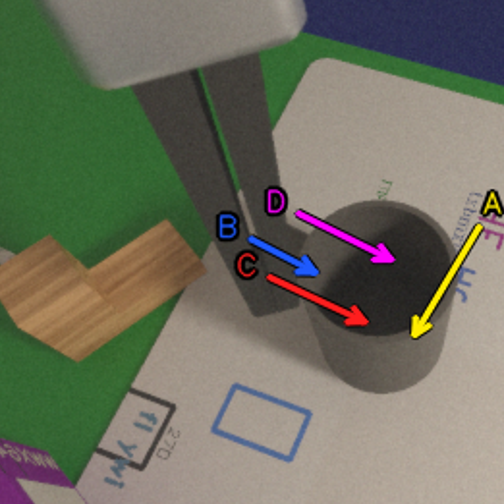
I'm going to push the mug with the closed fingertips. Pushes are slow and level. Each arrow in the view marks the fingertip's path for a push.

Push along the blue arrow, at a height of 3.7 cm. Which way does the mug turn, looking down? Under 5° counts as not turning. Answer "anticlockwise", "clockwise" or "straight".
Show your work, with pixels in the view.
The push goes from (251, 239) to (314, 272).
In the view, it goes mostly right.
The center of mass is at (370, 304).
The push's line passes through the center of mass.
Pushing right, through the center of mass, slides it with almost no turn.
Answer: straight
